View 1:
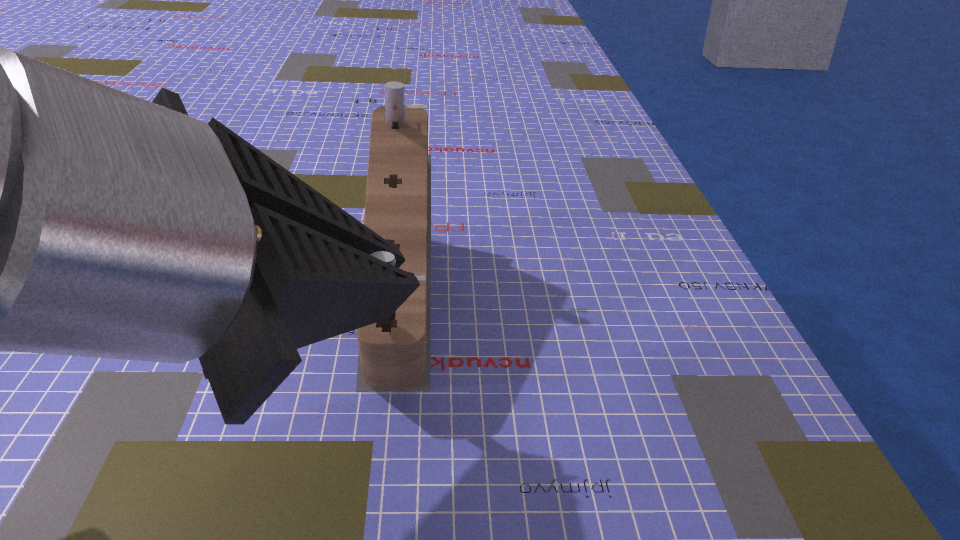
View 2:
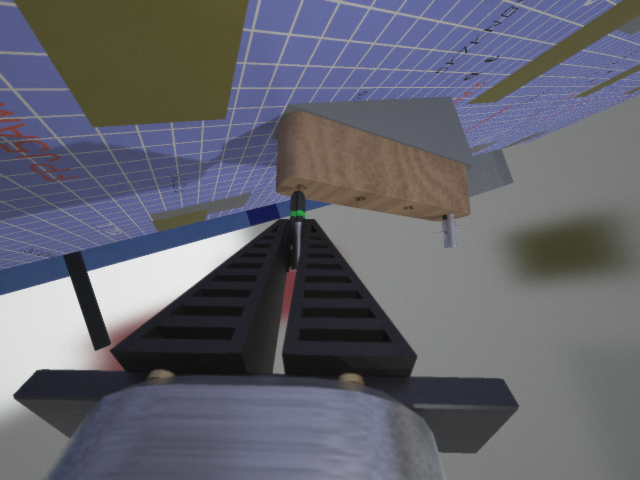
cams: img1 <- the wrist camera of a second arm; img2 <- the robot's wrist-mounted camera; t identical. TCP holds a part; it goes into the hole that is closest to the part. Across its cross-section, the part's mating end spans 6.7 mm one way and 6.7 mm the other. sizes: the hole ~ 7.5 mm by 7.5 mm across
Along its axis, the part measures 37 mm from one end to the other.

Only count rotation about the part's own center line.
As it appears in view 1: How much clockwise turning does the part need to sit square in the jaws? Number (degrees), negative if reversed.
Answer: -27
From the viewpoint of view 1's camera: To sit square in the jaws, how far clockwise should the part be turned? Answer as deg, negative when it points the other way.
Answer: -27
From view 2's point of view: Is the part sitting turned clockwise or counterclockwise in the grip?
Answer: clockwise
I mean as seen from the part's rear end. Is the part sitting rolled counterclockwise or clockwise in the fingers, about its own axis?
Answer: clockwise
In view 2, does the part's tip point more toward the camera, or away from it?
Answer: away
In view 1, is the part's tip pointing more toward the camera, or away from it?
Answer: away
